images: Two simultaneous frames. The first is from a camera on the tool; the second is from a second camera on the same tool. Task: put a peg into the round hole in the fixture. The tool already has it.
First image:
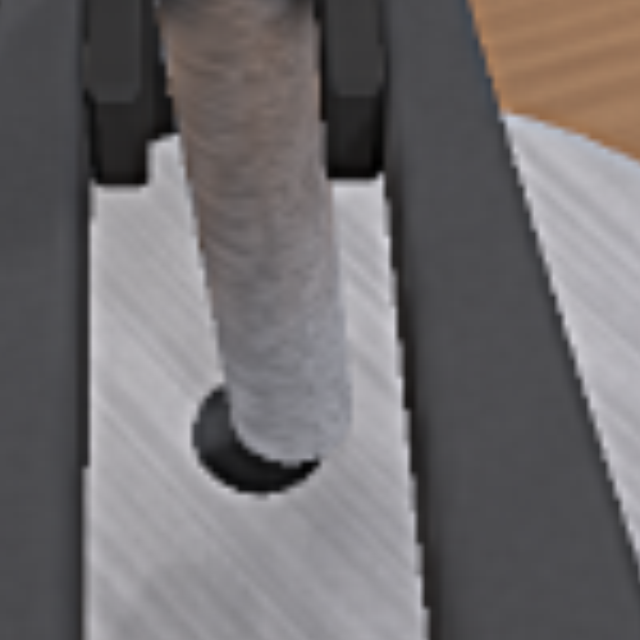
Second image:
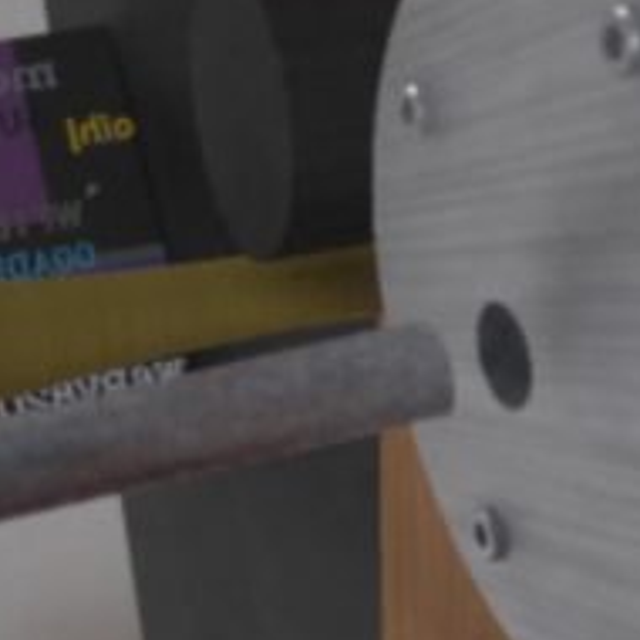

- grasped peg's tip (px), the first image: (292, 408)
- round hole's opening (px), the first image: (260, 434)
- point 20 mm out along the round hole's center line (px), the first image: (253, 278)
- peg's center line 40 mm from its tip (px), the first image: (239, 28)
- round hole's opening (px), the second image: (503, 356)
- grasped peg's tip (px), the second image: (432, 367)
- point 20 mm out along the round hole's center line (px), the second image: (259, 402)
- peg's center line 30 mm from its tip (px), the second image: (47, 458)
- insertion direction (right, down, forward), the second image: [0.98, -0.16, 0.14]
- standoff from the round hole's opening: 0.0071 m
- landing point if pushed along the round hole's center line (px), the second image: (519, 351)
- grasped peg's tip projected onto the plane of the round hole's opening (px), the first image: (293, 458)
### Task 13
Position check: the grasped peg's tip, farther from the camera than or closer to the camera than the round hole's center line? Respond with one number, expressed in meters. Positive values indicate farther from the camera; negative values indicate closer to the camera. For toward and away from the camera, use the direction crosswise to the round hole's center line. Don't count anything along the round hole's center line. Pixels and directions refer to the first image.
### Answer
-0.0018
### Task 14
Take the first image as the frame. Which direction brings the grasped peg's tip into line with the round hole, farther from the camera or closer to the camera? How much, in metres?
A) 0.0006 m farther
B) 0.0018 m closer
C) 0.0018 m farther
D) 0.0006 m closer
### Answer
C
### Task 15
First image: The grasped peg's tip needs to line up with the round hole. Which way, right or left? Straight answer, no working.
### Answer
left
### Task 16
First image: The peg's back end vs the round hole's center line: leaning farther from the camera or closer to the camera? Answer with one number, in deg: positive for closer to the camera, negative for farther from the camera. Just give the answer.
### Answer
0
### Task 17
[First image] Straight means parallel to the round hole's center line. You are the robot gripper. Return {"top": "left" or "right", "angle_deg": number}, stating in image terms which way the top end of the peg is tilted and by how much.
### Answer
{"top": "left", "angle_deg": 3}
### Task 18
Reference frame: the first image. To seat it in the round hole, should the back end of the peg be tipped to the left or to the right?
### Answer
right
